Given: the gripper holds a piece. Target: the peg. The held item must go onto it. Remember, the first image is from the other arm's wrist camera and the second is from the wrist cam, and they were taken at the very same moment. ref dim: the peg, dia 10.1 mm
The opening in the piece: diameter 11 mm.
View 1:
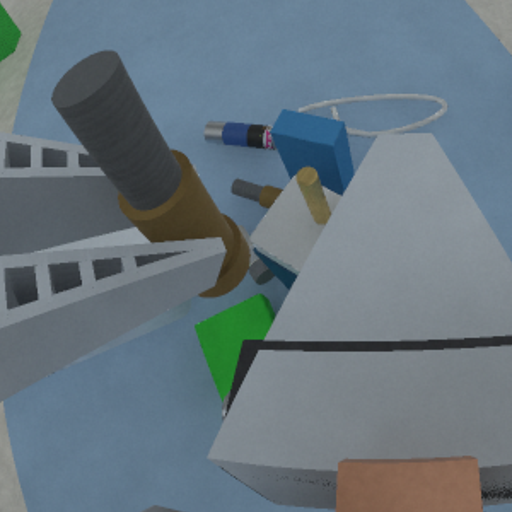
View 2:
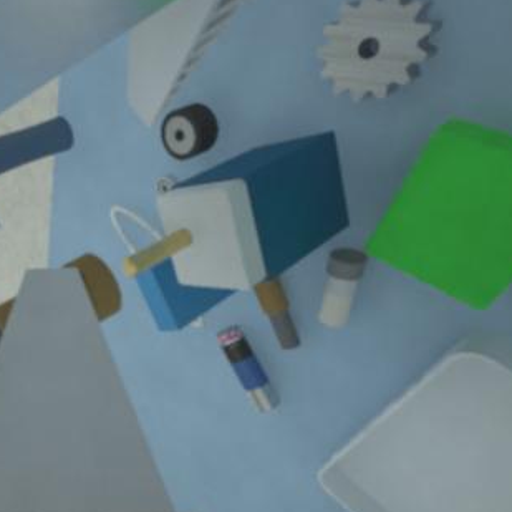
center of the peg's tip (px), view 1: (306,174)
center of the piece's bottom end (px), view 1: (214,261)
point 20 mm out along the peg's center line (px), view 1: (296,149)
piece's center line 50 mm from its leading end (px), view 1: (126,143)
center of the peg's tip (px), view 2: (127,268)
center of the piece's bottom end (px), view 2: (101,283)
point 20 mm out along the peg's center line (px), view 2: (97,285)
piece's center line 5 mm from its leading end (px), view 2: (88,289)
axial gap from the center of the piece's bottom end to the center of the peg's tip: 54.6 mm
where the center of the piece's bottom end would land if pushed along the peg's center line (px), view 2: (209,223)
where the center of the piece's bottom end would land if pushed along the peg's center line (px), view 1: (270,307)

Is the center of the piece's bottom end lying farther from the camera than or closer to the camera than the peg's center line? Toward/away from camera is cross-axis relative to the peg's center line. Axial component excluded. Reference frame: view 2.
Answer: closer

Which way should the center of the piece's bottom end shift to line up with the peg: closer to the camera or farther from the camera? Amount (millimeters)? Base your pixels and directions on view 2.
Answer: farther, 60.8 mm

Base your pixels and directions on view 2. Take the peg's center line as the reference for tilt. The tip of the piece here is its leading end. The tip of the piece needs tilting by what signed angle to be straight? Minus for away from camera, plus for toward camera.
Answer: -6°

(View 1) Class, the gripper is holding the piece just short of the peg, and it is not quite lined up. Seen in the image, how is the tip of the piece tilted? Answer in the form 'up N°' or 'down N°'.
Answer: down 6°

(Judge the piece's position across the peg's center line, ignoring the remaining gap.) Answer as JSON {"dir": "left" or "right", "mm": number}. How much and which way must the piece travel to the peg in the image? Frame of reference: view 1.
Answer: {"dir": "right", "mm": 8.4}

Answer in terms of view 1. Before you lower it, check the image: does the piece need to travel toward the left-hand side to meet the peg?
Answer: No
